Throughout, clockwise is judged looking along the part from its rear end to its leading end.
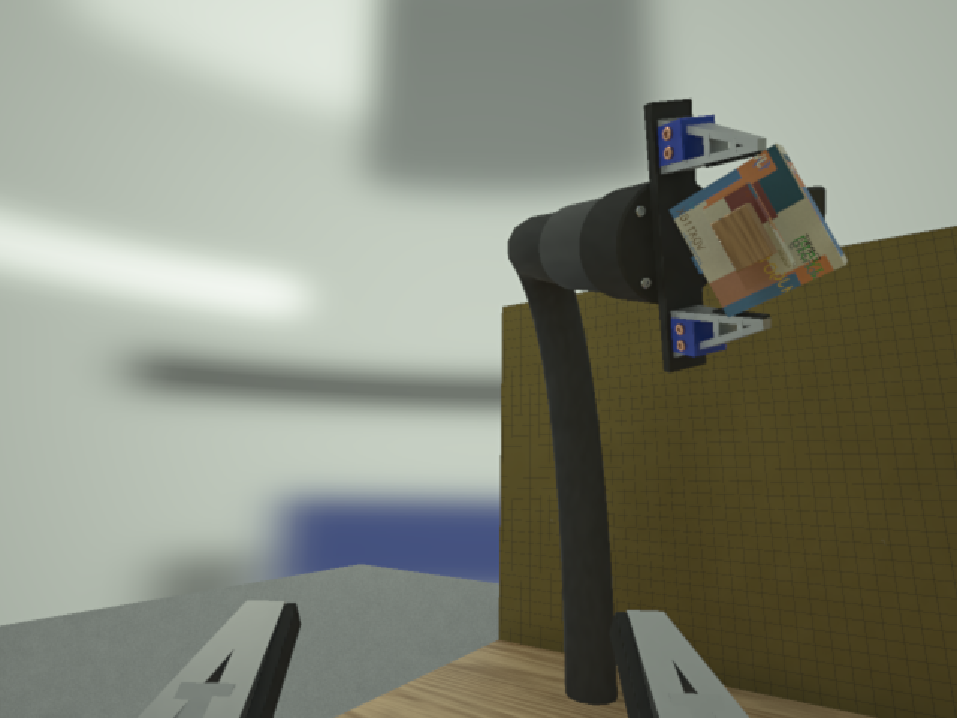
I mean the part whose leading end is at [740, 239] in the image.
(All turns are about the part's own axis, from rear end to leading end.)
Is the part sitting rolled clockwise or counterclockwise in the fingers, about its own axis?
Clockwise
